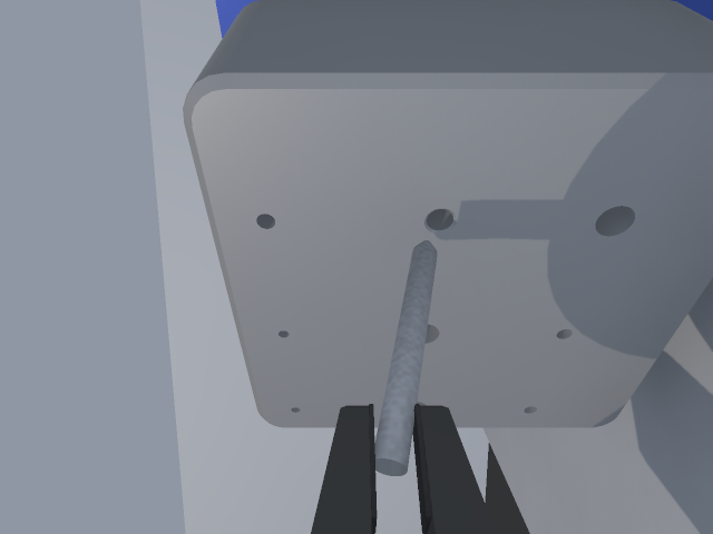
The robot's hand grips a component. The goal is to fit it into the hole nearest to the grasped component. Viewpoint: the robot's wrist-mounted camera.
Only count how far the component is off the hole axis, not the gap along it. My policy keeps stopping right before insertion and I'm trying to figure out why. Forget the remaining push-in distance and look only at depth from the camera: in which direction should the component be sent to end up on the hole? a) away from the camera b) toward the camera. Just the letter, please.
b
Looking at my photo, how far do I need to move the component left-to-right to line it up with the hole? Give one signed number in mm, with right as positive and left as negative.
+3.3 mm
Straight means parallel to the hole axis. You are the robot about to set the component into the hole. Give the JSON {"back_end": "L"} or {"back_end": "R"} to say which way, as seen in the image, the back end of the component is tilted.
{"back_end": "L"}
